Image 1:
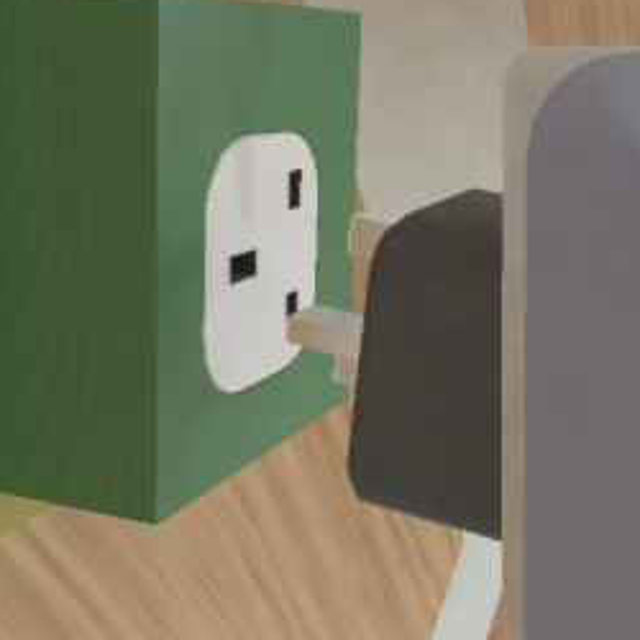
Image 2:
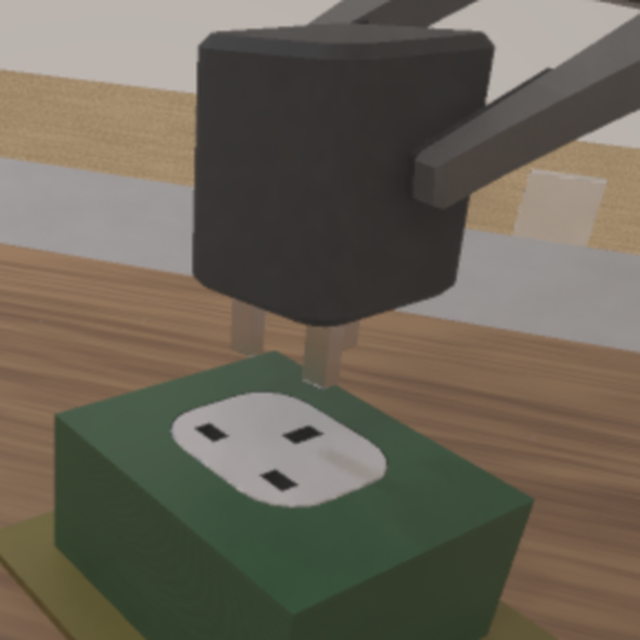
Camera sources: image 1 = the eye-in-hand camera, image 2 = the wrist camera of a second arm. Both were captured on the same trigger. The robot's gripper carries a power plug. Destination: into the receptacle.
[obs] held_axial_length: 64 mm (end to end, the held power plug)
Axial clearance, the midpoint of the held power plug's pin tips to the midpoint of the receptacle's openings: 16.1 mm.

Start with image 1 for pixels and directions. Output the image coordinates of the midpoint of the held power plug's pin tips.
x=320, y=310
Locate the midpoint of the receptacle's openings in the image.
x=266, y=259
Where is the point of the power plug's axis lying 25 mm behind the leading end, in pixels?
x=469, y=345
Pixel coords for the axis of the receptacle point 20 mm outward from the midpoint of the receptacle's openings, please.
x=374, y=272
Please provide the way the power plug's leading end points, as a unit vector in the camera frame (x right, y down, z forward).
[-0.94, -0.19, 0.28]
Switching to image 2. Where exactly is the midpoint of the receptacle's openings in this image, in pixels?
x=277, y=443
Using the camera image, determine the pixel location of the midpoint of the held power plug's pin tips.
x=313, y=356
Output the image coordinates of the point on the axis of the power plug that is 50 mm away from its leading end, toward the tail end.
x=336, y=110
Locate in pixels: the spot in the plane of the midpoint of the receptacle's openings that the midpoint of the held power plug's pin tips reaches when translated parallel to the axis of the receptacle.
x=302, y=421
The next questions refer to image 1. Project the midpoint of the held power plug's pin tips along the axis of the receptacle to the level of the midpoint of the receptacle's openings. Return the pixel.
x=229, y=298
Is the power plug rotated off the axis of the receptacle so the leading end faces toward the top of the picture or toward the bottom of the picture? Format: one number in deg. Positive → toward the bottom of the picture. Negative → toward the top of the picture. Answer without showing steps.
-5
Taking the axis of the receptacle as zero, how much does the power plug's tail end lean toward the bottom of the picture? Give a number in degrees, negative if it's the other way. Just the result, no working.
5
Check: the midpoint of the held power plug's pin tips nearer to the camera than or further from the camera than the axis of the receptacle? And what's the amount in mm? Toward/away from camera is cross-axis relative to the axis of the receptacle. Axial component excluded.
Nearer, 10 mm
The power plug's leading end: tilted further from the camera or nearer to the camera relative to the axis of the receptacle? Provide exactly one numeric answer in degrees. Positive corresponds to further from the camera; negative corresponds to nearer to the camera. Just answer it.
-1
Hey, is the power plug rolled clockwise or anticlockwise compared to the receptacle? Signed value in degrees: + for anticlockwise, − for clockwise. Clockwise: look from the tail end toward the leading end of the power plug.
1
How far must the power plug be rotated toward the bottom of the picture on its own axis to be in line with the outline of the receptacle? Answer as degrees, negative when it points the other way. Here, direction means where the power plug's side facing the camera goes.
-1
